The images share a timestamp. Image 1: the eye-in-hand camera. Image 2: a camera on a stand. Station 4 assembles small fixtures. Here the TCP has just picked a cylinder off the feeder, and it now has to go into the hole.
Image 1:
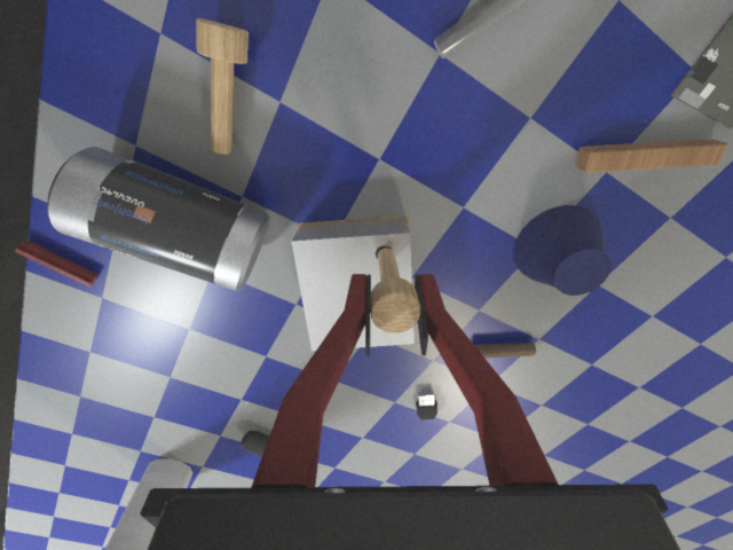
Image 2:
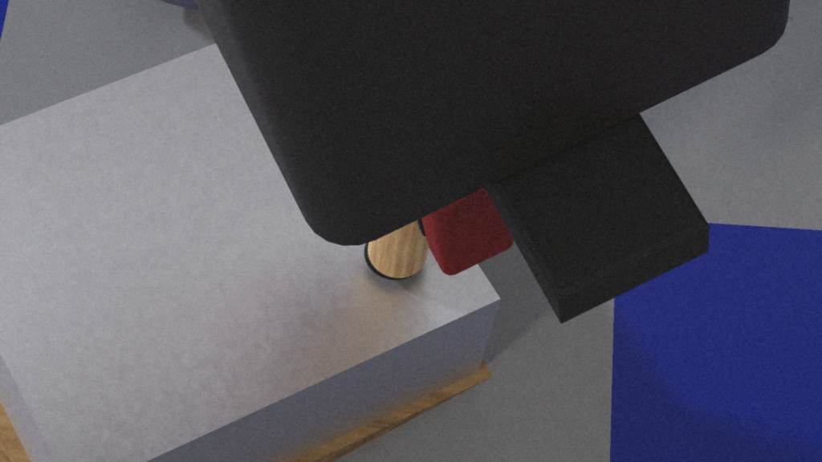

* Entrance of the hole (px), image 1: (384,253)
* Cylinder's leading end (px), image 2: (397,251)
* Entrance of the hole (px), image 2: (394,253)
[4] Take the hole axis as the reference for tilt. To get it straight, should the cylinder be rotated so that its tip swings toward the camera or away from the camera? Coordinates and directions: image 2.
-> Toward the camera
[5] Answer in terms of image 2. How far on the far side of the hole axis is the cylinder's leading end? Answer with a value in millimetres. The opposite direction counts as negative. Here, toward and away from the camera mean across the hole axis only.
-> -1.1
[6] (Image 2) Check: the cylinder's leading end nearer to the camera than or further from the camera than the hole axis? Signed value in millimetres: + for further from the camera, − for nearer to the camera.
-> -1.1
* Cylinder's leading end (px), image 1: (386,256)
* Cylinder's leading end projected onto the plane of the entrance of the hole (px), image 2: (395,260)
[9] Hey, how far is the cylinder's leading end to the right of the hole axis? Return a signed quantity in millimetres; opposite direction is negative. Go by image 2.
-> 0.4
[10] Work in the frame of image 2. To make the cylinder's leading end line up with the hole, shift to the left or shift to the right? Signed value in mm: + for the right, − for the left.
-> -0.4
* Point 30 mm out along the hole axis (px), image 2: (415,144)
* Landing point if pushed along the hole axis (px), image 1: (386,254)
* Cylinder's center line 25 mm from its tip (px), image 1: (390,279)
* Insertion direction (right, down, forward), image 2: [-0.11, 0.52, 0.85]
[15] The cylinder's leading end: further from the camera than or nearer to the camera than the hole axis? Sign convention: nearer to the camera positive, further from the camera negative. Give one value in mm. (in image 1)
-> -0.4
